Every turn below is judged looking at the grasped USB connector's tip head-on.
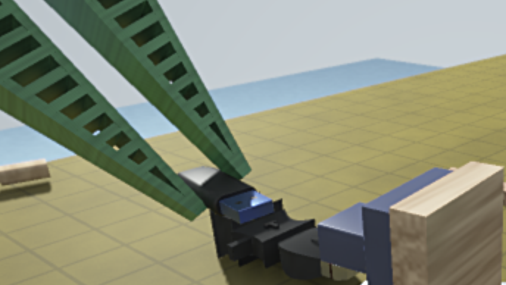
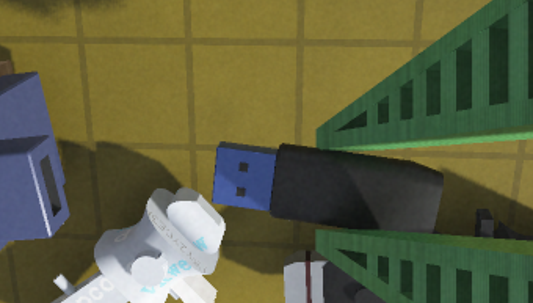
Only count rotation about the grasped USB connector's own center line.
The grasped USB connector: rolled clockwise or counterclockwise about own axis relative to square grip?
Clockwise
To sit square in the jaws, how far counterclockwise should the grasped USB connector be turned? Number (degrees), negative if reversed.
21
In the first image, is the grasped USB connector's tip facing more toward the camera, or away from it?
Toward
